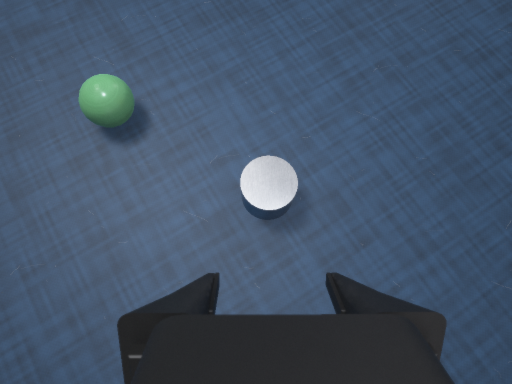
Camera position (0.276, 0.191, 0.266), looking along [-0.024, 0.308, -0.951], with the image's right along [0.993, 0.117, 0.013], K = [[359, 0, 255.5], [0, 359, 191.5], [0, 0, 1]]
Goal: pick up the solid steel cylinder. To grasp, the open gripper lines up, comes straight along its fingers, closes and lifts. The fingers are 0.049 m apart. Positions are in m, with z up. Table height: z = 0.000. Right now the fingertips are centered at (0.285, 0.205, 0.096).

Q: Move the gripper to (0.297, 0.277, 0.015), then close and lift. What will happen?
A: A finger hits the solid steel cylinder on the way in.

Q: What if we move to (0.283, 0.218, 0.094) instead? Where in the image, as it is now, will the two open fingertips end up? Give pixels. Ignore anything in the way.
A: (220, 251) and (322, 251)

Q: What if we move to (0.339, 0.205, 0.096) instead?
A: (336, 292) and (443, 292)

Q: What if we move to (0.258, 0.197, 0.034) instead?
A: (183, 294) and (262, 294)

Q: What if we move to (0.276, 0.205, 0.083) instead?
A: (204, 278) and (303, 278)

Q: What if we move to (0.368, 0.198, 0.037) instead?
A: (363, 314) and (443, 314)

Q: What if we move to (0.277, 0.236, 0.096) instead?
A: (214, 213) and (314, 213)

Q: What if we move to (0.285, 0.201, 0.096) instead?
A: (218, 287) and (325, 286)

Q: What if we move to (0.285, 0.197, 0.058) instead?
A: (223, 298) and (311, 298)
